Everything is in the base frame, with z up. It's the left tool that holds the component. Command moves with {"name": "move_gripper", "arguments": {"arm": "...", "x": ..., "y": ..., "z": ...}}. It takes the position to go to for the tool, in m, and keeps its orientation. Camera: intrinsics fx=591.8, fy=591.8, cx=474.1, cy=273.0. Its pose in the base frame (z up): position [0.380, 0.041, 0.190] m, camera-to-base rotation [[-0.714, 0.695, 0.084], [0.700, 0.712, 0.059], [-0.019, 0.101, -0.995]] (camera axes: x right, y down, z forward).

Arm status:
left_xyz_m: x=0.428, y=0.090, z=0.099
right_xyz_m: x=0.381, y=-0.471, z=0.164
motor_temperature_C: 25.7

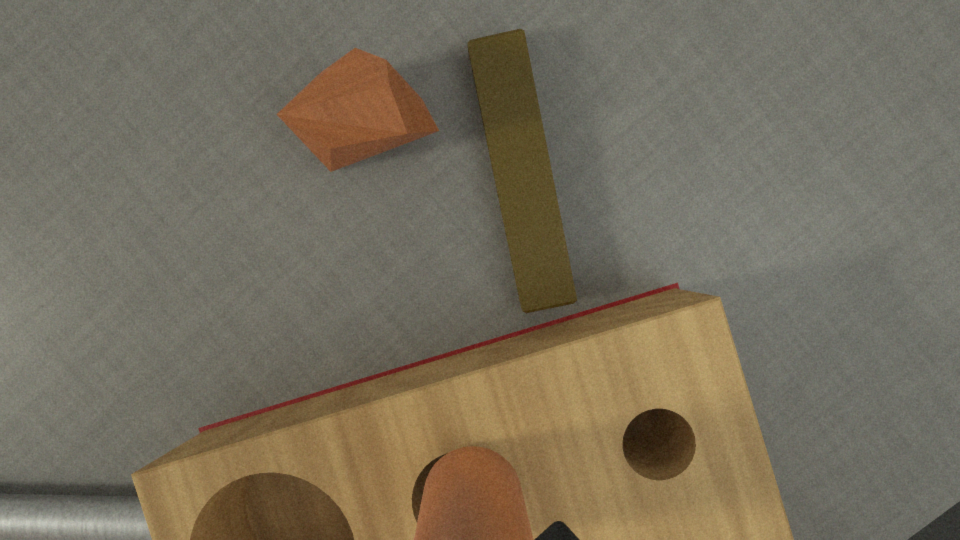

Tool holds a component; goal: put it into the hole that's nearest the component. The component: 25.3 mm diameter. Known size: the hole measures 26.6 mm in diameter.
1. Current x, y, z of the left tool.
x=0.428, y=0.090, z=0.099
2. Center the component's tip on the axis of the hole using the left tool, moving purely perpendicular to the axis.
{"name": "move_gripper", "arguments": {"arm": "left", "x": 0.432, "y": 0.090, "z": 0.099}}
